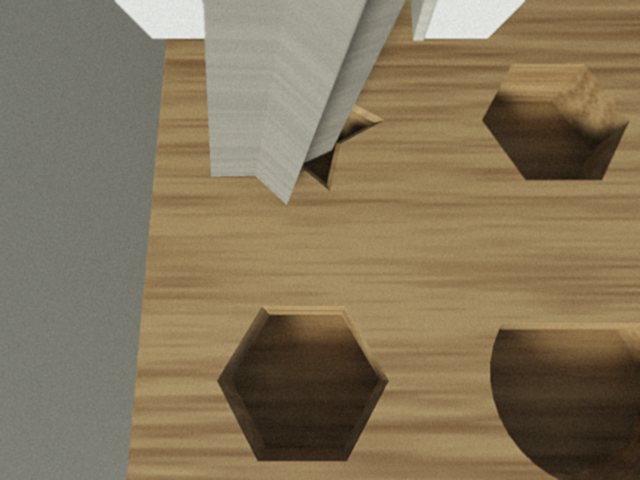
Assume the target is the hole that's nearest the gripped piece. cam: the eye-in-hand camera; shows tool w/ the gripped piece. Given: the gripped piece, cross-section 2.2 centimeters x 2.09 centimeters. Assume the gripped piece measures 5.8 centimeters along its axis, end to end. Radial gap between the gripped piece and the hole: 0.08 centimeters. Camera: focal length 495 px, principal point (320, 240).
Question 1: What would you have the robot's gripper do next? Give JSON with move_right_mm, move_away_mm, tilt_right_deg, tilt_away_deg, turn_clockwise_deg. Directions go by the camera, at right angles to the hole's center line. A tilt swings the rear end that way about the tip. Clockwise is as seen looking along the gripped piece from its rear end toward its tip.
{"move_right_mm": 7.3, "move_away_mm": 5.7, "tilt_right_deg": -11, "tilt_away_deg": 1, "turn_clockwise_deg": 0}
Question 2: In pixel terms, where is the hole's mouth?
(305, 120)
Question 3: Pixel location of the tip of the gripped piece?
(267, 144)
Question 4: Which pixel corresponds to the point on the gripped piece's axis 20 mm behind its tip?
(280, 80)
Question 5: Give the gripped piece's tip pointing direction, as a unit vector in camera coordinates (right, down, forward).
[-0.19, 0.26, 0.95]
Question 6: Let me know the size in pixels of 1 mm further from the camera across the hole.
4.9
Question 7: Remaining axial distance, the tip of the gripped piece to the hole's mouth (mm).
4 mm
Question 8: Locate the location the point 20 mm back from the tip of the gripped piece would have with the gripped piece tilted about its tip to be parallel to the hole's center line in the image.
(252, 80)
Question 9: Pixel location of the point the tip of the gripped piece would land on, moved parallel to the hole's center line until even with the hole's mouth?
(269, 153)
